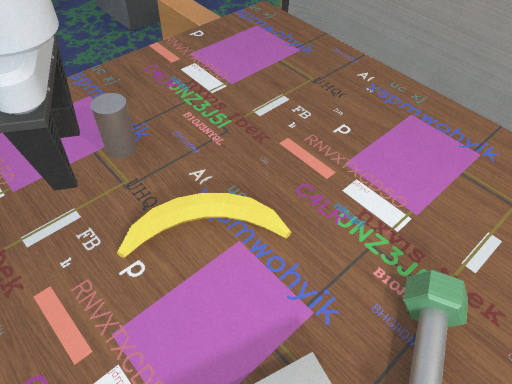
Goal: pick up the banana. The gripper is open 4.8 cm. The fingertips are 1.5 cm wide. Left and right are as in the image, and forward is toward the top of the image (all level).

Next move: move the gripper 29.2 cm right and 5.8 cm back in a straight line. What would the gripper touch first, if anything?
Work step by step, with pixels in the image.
Path of the gripper's tip: (68, 159) to (488, 232)
Height above the table: 15.1 cm to 15.1 cm
Nothing is in the way.
Answer: Nothing
